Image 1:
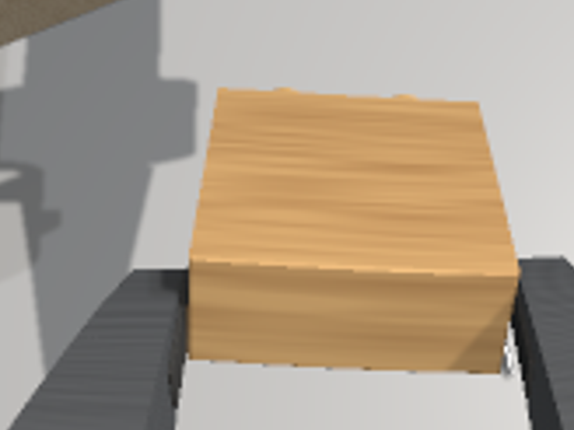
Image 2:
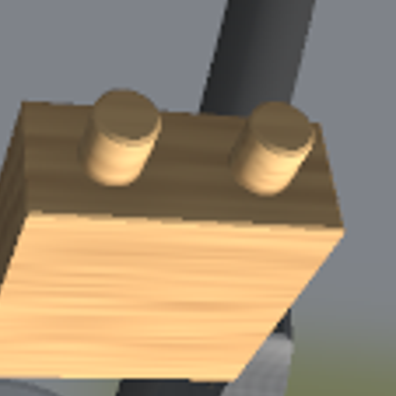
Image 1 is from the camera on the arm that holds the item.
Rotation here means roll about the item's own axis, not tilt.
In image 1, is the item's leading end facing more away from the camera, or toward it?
Away
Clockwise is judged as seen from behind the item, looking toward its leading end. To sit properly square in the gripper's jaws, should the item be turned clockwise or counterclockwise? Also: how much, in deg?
6 degrees counterclockwise
